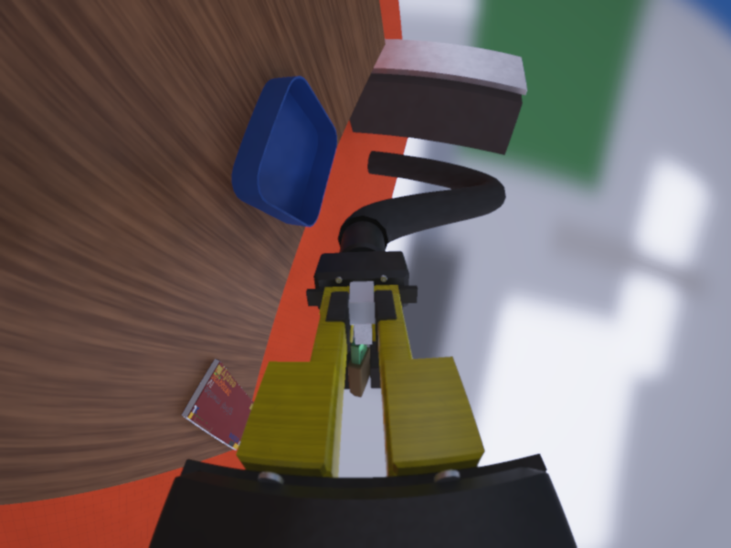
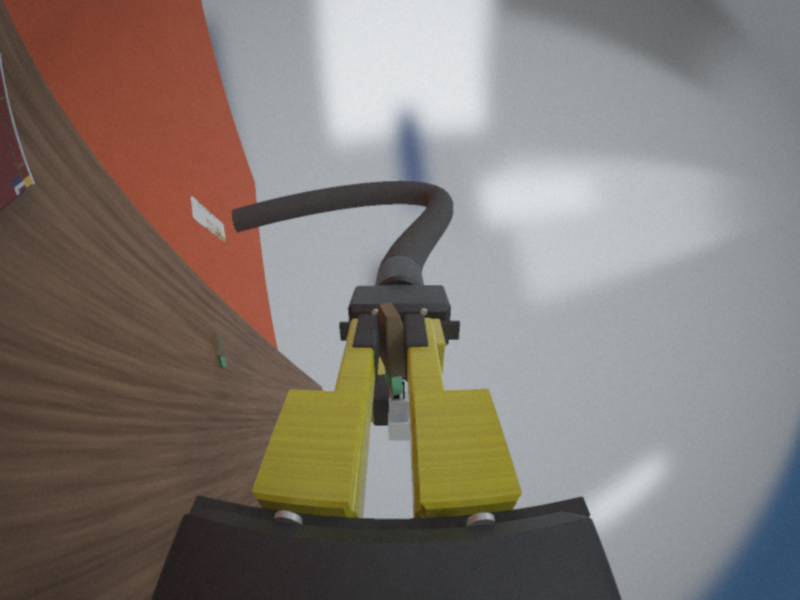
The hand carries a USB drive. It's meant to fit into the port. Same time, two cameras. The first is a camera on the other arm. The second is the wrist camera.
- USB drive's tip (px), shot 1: (358, 338)
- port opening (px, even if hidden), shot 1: (363, 334)
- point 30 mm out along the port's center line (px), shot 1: (365, 377)
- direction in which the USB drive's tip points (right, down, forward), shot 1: [-0.01, -0.87, -0.50]
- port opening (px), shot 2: (399, 390)
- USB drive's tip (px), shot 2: (393, 386)
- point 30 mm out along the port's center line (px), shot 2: (398, 332)
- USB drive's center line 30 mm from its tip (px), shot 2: (390, 329)
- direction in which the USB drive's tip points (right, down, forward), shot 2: [0.03, 0.88, 0.47]
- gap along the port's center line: 1.5 mm
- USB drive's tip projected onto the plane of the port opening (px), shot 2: (393, 388)
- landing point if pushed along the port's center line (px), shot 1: (358, 336)

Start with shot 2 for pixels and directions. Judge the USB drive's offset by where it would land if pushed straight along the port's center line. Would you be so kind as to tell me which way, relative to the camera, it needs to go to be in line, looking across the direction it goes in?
Toward the camera

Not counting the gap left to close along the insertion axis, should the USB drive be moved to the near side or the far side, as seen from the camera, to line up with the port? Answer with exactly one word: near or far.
near

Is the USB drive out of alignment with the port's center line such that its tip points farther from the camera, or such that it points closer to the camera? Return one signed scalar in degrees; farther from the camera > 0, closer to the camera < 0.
+1

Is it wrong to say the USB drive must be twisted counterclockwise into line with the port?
Yes

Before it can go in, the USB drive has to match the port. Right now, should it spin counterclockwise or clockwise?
clockwise

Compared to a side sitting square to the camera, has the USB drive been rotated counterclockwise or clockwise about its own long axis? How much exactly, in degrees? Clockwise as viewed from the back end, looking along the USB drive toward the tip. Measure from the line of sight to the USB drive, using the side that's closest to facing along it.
counterclockwise, 14 deg

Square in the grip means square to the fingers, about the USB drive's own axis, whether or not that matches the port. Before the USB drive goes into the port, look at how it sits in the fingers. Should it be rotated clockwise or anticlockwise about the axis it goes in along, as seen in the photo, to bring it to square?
It should be rotated clockwise.

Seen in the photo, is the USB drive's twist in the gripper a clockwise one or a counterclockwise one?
It's a counterclockwise twist.

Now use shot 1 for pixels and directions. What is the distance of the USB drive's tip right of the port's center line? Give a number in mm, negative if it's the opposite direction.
-2.6
